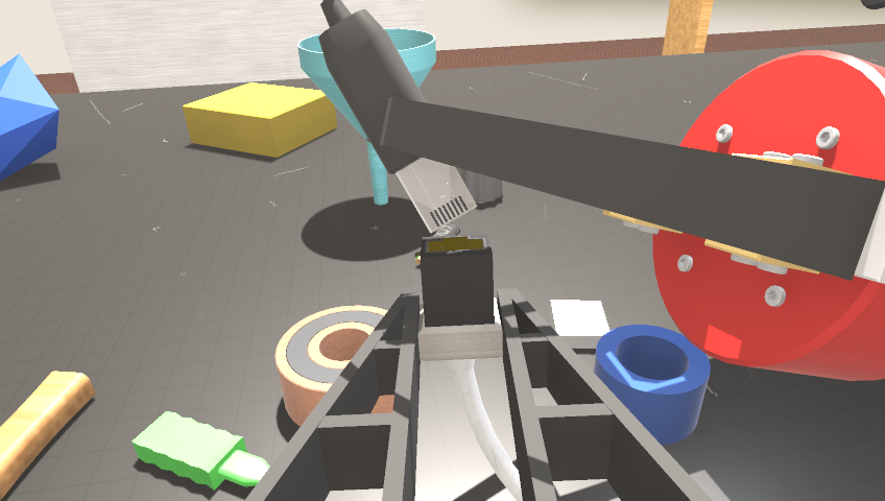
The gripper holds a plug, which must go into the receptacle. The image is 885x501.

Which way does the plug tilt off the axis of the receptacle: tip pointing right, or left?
right

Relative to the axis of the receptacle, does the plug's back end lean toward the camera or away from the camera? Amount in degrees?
away, 10 degrees

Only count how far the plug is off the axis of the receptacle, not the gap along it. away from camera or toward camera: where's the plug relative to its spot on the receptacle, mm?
away from camera, 1.7 mm

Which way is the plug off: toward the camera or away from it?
Away from the camera, 1.7 mm.

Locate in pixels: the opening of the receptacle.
[455, 245]

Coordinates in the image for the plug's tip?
[453, 219]

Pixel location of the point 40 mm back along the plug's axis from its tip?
[359, 53]

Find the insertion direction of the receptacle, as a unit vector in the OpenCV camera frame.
[0.05, 0.94, 0.34]

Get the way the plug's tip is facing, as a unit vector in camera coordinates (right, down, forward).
[0.50, 0.86, 0.14]

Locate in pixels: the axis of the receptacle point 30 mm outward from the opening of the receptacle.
[448, 104]

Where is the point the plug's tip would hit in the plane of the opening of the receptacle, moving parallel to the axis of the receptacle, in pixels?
[455, 242]
